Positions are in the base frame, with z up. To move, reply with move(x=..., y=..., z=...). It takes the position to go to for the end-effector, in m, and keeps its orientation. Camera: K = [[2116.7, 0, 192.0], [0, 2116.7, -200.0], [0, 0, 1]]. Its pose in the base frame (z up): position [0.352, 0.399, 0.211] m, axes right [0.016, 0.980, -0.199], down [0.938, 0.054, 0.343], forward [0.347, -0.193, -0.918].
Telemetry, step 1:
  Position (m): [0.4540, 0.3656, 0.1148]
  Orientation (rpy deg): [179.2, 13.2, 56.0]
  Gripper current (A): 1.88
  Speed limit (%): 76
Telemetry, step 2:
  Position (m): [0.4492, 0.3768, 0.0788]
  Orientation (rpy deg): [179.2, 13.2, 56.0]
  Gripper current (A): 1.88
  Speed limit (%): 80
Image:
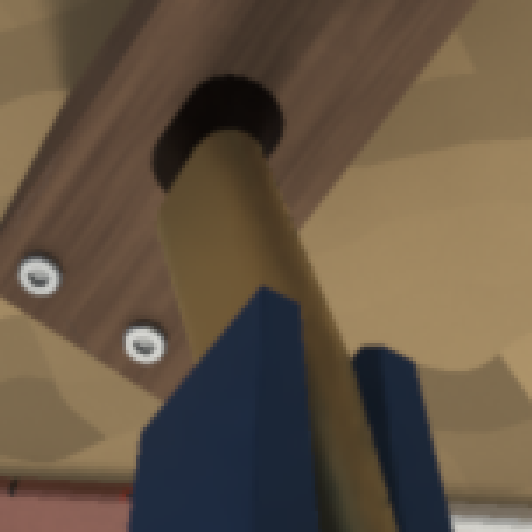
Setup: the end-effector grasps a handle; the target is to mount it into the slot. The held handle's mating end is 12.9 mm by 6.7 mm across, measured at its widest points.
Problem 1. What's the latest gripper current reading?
1.88 A
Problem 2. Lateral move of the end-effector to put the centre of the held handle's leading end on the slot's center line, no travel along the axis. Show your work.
Now at [0.4492, 0.3768, 0.0788]
Move by [-0.0004, 0.0003, 0.0000]
x: 0.4492 - 0.0004 = 0.4488
y: 0.3768 + 0.0003 = 0.3771
z: 0.0788 + 0.0000 = 0.0788
So: move(x=0.4488, y=0.3771, z=0.0788)
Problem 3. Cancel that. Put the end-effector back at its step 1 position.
move(x=0.4540, y=0.3656, z=0.1148)
